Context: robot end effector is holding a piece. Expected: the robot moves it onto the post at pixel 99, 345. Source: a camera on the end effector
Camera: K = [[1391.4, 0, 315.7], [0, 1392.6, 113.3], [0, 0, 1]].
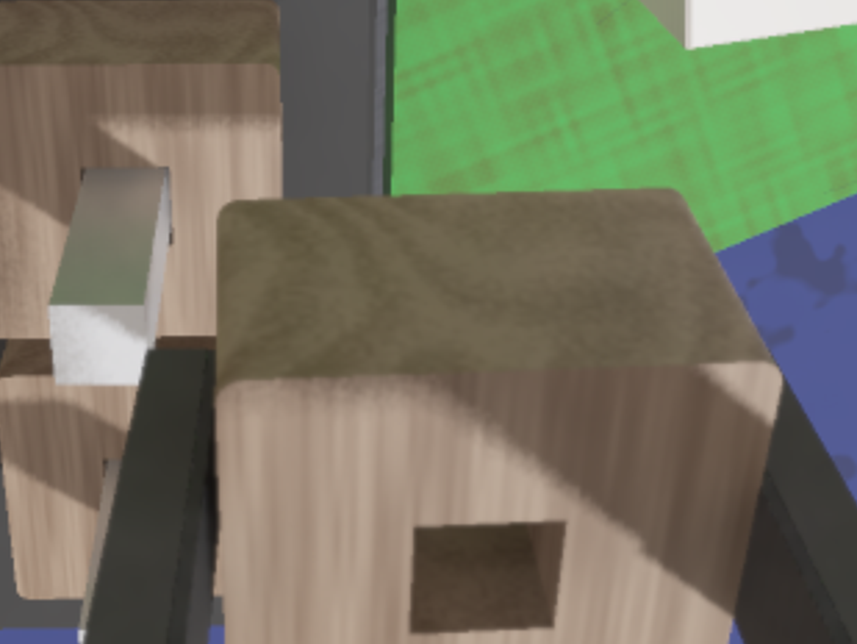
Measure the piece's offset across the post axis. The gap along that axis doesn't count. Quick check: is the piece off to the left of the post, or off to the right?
It's off to the right.
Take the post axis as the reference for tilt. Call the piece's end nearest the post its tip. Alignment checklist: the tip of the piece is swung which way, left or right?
left
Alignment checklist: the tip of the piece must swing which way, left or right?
right
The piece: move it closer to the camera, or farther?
Farther
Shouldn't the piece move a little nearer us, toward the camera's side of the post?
No
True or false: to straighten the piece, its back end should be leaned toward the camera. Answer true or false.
true
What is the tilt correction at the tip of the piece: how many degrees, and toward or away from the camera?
4° away from the camera
